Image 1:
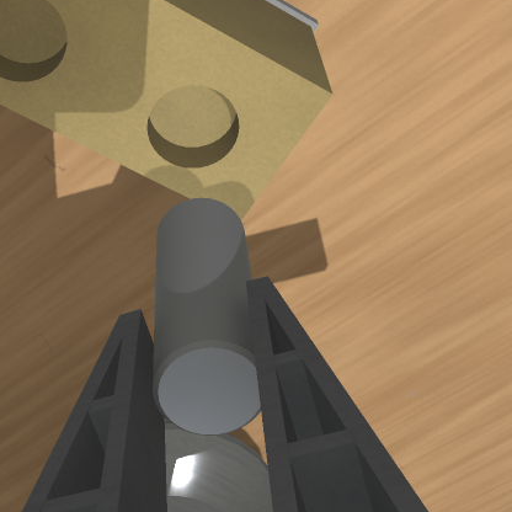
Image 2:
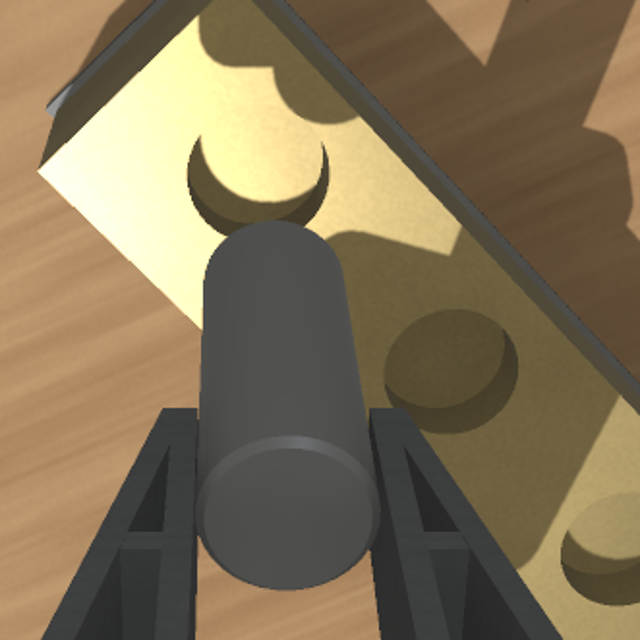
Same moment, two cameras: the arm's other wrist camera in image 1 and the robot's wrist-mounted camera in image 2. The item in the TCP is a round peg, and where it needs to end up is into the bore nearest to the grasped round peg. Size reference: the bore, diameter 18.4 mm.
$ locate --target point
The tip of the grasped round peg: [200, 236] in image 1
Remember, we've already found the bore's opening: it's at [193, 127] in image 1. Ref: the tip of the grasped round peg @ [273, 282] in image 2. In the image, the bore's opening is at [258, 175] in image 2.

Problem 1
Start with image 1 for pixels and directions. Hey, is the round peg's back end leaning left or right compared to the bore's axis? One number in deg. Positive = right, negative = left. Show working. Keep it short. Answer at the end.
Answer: Tip at [200, 236]
30 mm back along its center line: [207, 334]
If it were straight, that would be at [205, 355]
The difference has a component of 2.4 px right
At about 7.33 px/mm, that's 2.4 / 7.33 = 0.3 mm
Its back end leans asin(0.3 / 30) = 1° that way, so its tip points left
Answer: 1
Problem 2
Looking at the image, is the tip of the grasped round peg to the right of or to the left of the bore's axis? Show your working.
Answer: Tip at [200, 236], bore at [193, 127]
Gap along the axis ≈ 40.9 mm
Pushed straight in, it lands at [196, 124]
Its miss has a component of 3.1 px right
Scale that way ≈ 5.03 px/mm
Offset = 3.1 / 5.03 = 0.6 mm
Answer: Right
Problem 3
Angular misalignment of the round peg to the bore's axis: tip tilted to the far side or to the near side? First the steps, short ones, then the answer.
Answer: If it were straight, the round peg would be seen about 33° from end-on
It's seen about 26° from end-on
Its back end leans 33 - 26 = 7° to the near side, so its tip points to the far side
Answer: Far side
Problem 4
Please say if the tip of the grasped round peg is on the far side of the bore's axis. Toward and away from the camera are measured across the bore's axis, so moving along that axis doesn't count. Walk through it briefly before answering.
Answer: Image 1: tip at [200, 236], bore at [193, 127]
Image 2: tip at [273, 282], bore at [258, 175]
Let g be the gap along the axis, d the offset away from image 1's camera, and s the offset to the right in image 1
s ≈ 0.6 mm
In image 1 it looks 17.6 mm out along the axis: 0.45 g + 0.89 d = 17.6
In image 2 it looks 11.1 mm out along the axis: 0.26 g - 0.86 d - 0.43 s = 11.1
Solving: g = 40.8 mm, d = -0.9 mm
Answer: No
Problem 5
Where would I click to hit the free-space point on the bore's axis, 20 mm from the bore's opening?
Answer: [194, 177]
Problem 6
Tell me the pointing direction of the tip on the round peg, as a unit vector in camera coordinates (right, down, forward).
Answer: [0.00, -0.46, 0.89]
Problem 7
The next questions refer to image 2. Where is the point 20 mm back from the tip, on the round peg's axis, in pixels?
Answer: [279, 376]
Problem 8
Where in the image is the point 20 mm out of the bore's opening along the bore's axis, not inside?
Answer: [268, 219]
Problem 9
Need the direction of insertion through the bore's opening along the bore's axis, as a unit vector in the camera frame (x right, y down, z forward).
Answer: [-0.04, -0.36, 0.93]
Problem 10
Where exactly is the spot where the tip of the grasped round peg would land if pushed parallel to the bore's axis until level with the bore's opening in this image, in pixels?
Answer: [252, 180]
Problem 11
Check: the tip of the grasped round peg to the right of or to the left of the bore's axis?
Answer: Left
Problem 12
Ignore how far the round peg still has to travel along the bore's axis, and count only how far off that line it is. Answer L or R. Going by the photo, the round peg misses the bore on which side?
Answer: L
